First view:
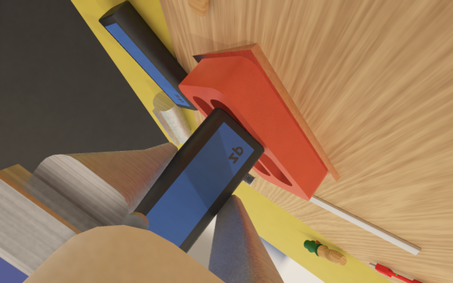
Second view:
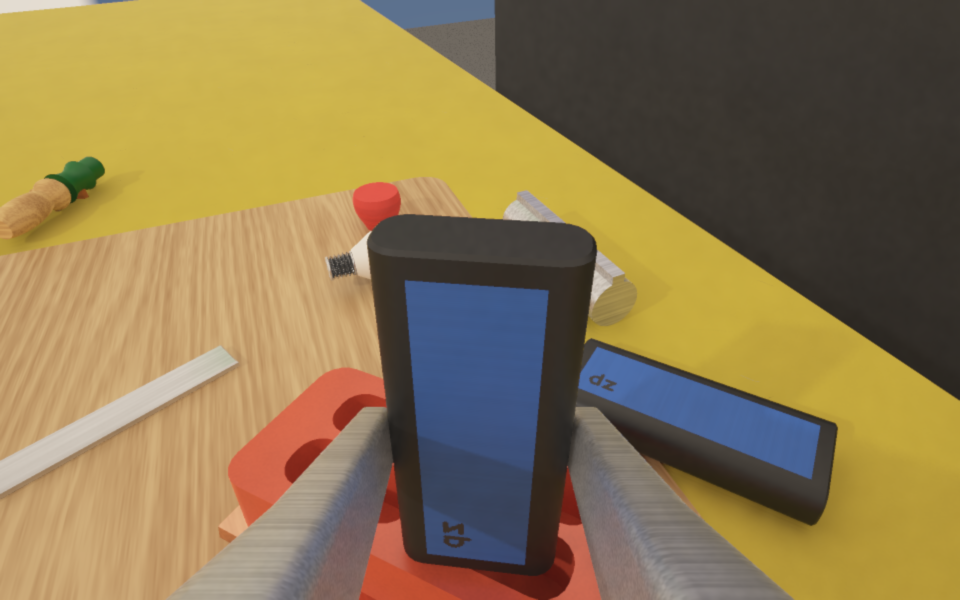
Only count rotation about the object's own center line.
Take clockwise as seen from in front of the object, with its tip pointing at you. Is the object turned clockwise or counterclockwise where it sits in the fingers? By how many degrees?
counterclockwise, 7 degrees
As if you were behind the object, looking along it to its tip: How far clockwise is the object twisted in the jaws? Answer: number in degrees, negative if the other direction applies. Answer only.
+7
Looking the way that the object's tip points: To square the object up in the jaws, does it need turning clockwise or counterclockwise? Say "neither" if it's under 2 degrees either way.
counterclockwise
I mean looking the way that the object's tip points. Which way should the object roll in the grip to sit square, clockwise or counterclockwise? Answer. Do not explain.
counterclockwise
